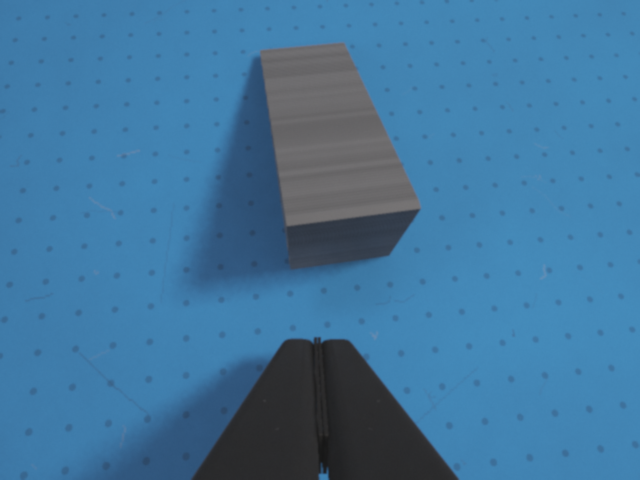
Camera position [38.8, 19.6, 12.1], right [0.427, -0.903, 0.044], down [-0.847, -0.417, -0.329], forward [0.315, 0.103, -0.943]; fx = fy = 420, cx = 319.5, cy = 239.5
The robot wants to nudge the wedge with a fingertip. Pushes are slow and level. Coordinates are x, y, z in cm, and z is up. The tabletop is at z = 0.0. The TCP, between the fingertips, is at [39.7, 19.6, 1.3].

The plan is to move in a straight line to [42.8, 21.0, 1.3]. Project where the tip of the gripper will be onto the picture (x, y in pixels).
[320, 224]

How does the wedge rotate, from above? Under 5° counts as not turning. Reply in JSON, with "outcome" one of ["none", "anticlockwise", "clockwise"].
{"outcome": "none"}
